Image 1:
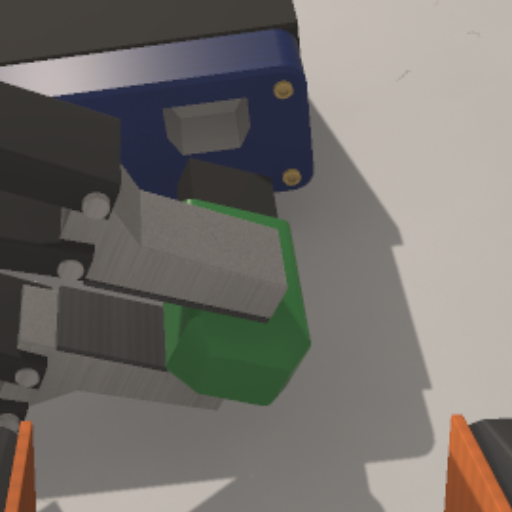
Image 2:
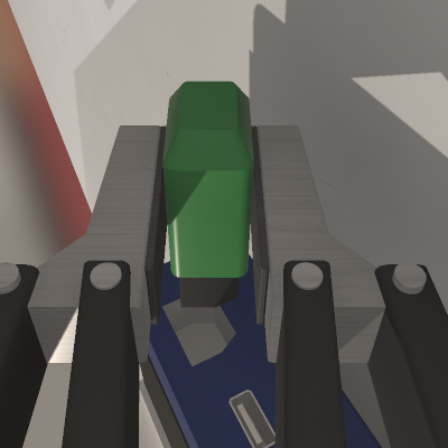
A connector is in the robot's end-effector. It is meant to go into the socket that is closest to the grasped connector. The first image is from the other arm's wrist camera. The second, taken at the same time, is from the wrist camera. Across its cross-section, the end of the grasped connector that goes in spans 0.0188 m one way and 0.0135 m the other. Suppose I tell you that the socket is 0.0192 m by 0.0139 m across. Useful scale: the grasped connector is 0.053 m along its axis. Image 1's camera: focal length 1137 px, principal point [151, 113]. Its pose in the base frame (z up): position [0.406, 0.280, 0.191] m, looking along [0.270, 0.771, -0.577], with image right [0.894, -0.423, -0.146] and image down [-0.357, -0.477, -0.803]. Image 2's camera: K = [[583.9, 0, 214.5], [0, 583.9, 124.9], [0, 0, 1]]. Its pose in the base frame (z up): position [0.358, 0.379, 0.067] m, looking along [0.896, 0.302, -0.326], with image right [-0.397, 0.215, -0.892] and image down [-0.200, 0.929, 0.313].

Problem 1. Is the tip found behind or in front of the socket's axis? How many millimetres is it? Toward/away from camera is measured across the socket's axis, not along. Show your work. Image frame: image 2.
Image 2: tip at [210, 275], socket at [200, 324]
Image 1: tip at [219, 189], socket at [208, 127]
Let g be the gap along the axis, d the offset away from image 2's camera, and s the offset to the right in image 2
s ≈ 3.4 mm
In image 2 it looks 11.2 mm out along the axis: 0.52 g + 0.85 d - 0.02 s = 11.2
In image 1 it looks 1.1 mm across the axis (right is positive): 0.94 d - 0.35 s = 1.1
Solving: g = 17.7 mm, d = 2.4 mm
=> 2.4 mm behind
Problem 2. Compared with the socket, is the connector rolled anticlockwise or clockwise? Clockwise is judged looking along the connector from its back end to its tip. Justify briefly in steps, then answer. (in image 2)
Across its tip, its midline runs from [182, 275] to [237, 275]
Matched to the socket, that would run from [185, 285] to [234, 265]
So it's rolled about 27° clockwise
=> Clockwise
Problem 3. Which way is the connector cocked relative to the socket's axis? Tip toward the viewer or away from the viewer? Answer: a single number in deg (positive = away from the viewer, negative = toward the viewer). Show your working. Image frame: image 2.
If it were straight, the connector would be seen about 36° from end-on
It's seen about 37° from end-on
Its back end leans 37 - 36 = 1° away from the viewer, so its tip points toward the viewer
=> -1
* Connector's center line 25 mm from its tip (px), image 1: [228, 271]
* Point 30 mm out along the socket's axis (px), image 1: [217, 213]
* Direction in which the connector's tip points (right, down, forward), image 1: [-0.03, -0.61, 0.79]
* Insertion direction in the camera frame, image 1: [-0.02, -0.58, 0.81]
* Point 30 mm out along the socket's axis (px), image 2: [194, 252]
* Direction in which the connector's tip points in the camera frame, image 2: [0.00, 0.78, 0.63]
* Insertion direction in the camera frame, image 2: [0.04, 0.77, 0.64]
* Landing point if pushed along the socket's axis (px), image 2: [212, 314]
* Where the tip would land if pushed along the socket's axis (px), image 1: [214, 140]
